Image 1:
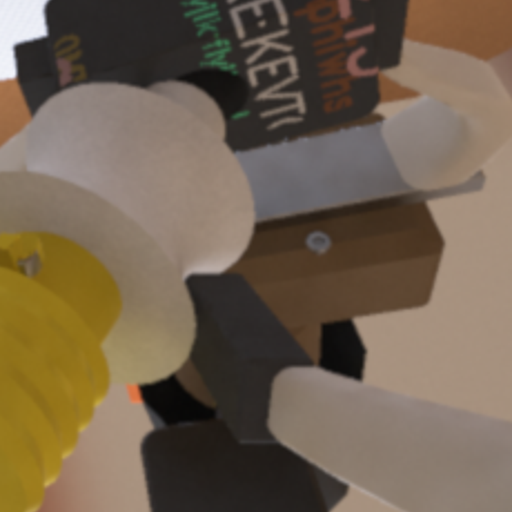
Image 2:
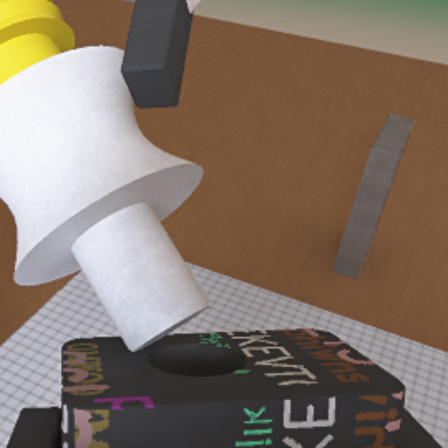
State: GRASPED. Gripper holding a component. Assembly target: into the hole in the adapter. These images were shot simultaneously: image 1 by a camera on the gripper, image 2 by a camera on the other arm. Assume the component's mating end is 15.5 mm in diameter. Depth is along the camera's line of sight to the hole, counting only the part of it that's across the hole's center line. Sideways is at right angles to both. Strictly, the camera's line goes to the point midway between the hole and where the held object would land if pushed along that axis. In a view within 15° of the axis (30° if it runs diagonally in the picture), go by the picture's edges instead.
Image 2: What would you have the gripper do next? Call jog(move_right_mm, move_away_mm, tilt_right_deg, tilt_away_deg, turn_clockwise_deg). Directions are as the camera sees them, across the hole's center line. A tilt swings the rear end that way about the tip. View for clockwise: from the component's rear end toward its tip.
jog(4.2, -1.7, 32, -20, 0)

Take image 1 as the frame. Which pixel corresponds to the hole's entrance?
[200, 101]

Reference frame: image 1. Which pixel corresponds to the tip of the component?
[180, 119]

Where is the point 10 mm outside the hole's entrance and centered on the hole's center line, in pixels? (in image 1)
[213, 146]

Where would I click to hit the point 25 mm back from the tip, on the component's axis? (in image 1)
[117, 206]

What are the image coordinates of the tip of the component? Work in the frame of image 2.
[171, 329]

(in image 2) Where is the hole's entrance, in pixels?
[196, 358]

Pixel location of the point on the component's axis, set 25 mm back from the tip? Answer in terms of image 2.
[96, 204]

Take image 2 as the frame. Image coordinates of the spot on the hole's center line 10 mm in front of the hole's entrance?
[197, 299]

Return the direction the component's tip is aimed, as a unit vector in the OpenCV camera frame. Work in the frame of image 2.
[0.51, 0.85, -0.15]

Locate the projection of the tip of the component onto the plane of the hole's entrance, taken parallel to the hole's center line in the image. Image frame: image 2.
[171, 355]

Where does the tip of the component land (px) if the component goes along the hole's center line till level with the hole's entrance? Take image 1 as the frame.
[174, 99]

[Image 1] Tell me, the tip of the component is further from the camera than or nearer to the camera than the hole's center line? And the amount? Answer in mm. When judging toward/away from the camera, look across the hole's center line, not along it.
2.3 mm nearer

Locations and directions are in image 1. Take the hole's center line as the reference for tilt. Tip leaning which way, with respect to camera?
Away from the camera.
